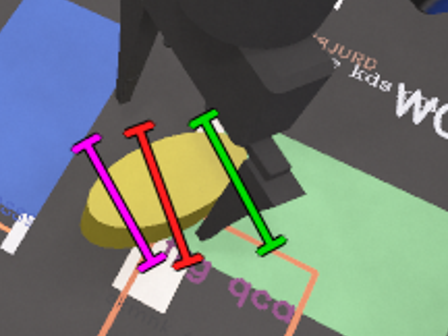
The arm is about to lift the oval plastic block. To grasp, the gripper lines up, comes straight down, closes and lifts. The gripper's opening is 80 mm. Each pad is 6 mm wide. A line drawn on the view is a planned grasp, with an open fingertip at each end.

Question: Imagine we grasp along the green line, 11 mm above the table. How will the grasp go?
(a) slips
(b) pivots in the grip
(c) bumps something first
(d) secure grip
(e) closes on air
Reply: a
